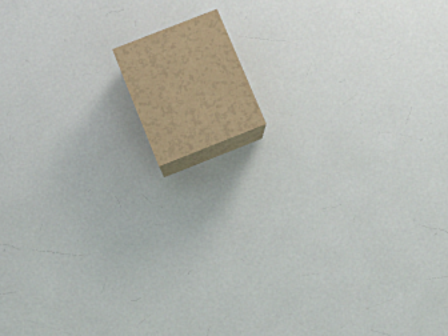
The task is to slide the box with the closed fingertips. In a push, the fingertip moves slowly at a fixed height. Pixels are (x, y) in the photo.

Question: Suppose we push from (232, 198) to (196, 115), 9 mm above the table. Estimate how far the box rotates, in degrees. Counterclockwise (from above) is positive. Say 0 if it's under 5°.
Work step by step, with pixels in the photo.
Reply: In the photo, it goes mostly up.
The center of mass is at (189, 95). Projected to the push's height, it's at (190, 99).
The push's line passes through the center of mass.
Pushing up, through the center of mass, slides it with almost no turn.
Answer: 0
